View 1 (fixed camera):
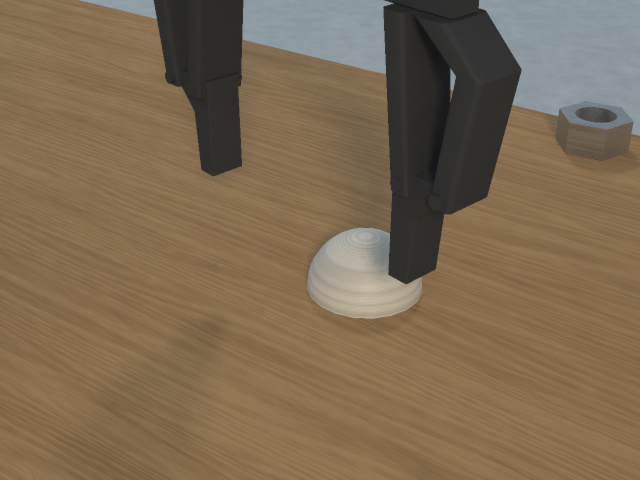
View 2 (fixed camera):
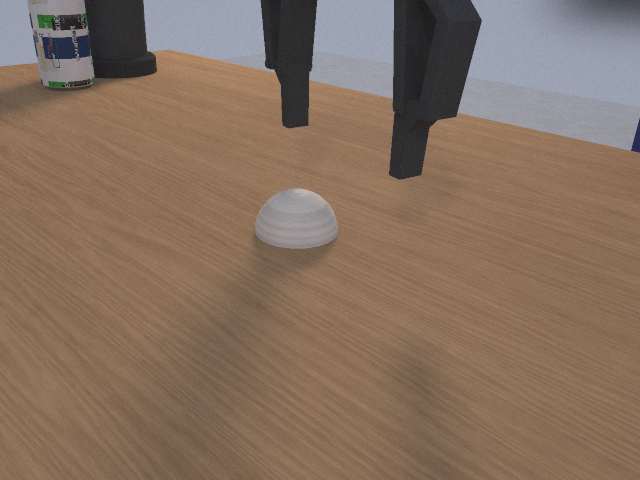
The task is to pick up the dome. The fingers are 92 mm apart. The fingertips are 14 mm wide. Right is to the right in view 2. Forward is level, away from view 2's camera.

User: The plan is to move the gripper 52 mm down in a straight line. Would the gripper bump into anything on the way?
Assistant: Yes
